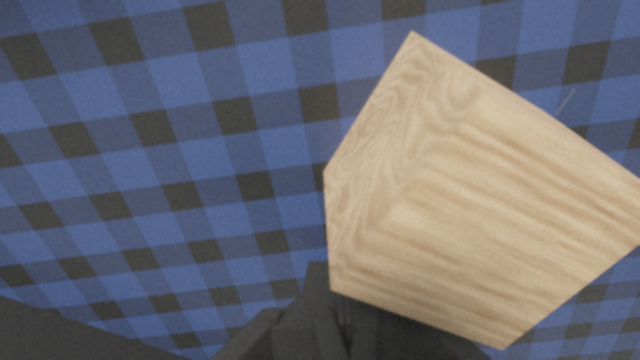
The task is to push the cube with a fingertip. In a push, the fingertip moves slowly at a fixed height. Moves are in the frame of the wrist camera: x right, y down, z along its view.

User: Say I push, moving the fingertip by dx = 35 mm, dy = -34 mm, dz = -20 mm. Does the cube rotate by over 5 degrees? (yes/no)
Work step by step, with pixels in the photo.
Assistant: The push goes from (338, 279) to (448, 192).
In the photo, it goes mostly right.
The center of mass is at (455, 185). Projected to the push's height, it's at (436, 153).
The push's line passes below the center of mass.
Pushing right, below the center of mass, turns it counterclockwise.
Answer: yes
